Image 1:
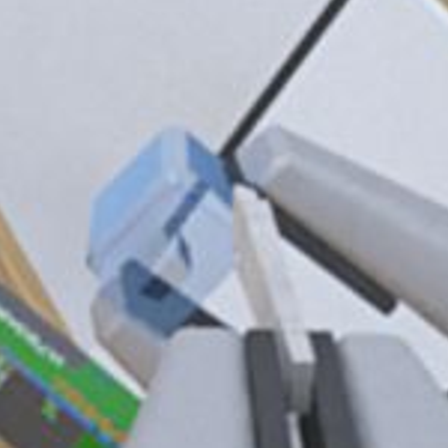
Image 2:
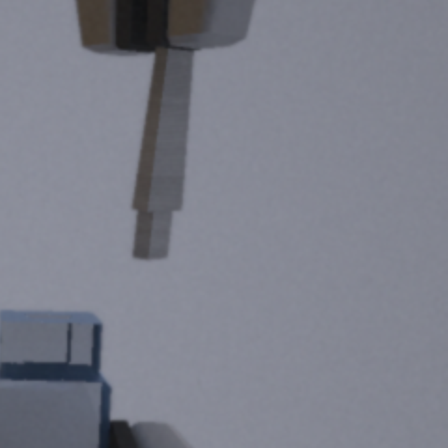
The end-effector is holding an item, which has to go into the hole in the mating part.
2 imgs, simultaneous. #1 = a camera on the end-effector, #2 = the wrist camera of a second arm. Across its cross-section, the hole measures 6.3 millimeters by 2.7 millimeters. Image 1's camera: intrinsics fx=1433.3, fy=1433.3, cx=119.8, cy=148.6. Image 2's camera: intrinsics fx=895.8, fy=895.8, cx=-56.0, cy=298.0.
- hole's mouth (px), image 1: (166, 280)
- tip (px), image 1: (242, 209)
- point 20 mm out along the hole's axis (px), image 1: (168, 376)
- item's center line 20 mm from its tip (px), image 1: (275, 306)
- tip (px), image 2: (151, 258)
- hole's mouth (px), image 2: (49, 316)
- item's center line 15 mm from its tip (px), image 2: (164, 139)
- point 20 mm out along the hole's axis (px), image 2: (55, 157)
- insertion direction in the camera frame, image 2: [-0.02, 0.99, 0.15]
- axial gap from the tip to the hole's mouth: 7.6 mm
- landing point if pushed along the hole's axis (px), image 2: (148, 316)
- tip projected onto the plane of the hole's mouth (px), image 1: (238, 179)
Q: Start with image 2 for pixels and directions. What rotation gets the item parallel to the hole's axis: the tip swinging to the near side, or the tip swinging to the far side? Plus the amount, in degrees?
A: 3 degrees to the near side
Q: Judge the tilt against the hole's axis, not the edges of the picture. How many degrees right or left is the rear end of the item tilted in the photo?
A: 3° right.
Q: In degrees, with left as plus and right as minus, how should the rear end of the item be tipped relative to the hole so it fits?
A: +3°
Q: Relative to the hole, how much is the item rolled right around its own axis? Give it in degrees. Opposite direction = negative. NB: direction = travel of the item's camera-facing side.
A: 41
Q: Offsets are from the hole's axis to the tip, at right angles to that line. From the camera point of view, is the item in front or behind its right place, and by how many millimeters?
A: Behind, 4.4 mm
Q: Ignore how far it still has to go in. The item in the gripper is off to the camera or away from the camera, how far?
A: Away from the camera, 4.4 mm.
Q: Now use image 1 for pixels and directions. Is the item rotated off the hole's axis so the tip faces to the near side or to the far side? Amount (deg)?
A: 1 degree to the near side
